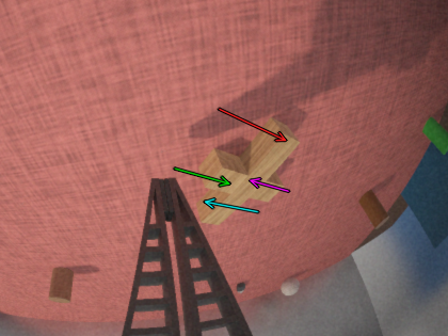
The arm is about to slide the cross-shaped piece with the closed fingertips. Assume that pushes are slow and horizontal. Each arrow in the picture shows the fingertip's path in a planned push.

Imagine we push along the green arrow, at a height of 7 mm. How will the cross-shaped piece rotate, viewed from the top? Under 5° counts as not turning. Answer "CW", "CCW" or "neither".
CCW
